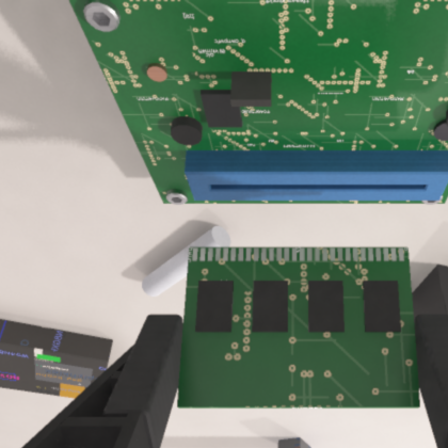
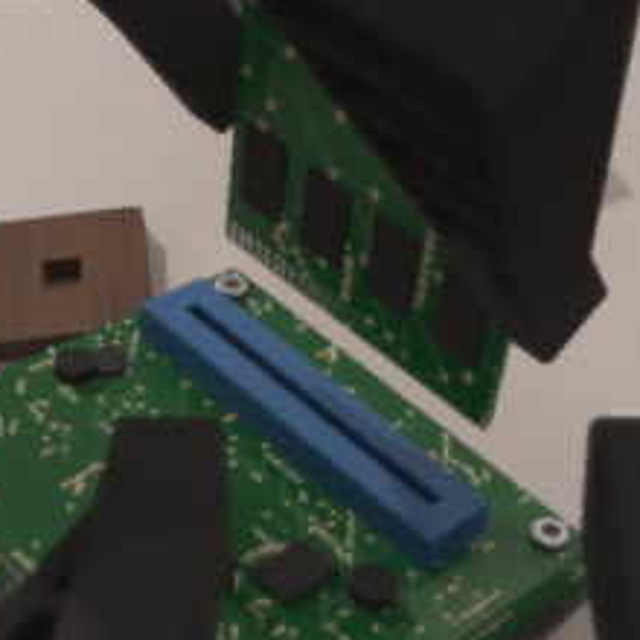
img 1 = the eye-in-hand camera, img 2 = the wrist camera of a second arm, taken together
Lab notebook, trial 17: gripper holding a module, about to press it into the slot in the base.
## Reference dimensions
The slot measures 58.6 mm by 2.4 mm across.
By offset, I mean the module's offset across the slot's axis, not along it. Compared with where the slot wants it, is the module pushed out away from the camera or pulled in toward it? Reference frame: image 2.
Pulled in
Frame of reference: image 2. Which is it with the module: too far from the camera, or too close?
Too close to the camera, 2.1 mm.
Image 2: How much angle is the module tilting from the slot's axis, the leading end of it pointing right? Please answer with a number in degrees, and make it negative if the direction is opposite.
0
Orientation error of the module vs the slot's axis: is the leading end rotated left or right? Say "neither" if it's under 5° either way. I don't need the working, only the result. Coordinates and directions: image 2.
neither
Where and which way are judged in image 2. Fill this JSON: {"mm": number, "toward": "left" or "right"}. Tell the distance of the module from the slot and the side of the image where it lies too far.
{"mm": 5.1, "toward": "right"}
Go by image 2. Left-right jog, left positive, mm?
5.1 mm
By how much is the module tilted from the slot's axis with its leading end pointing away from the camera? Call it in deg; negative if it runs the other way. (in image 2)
0
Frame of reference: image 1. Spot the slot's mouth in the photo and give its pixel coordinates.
[317, 187]
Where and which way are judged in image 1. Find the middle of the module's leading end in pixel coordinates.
[298, 248]
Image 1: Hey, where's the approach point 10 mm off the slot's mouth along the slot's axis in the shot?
[318, 220]
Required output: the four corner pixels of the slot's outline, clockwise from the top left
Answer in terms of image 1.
[209, 185], [426, 185], [424, 190], [211, 190]
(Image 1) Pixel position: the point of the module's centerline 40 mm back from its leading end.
[298, 398]
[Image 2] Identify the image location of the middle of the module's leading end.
[350, 327]
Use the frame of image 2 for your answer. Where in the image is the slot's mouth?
[307, 397]
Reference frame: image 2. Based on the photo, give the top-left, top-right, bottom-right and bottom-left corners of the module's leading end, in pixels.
[228, 239], [235, 236], [486, 424], [478, 429]
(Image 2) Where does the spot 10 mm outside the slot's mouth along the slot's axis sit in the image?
[313, 350]
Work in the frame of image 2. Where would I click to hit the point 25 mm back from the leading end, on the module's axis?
[371, 191]
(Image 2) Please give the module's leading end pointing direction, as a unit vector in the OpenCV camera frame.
[-0.14, 0.73, 0.66]
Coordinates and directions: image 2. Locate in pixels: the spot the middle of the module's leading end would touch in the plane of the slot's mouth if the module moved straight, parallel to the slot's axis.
[337, 410]
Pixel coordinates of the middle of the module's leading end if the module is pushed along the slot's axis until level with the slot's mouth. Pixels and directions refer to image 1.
[298, 191]
